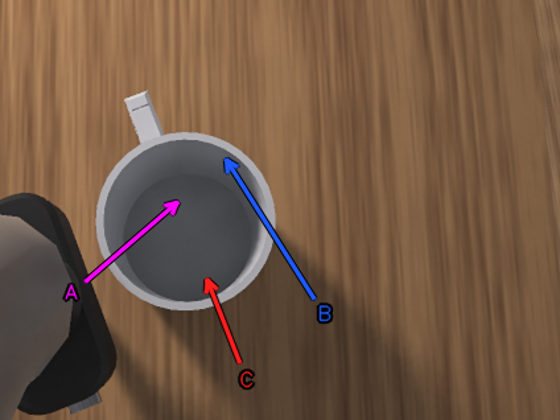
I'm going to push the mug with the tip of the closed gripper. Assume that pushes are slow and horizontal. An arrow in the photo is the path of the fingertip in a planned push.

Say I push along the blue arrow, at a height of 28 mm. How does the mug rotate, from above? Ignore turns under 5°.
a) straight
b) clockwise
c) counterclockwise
c

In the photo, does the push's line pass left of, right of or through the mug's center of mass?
Right of it

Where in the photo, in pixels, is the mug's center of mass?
(183, 221)

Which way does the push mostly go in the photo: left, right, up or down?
up

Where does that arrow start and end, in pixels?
From (313, 298) to (226, 160)
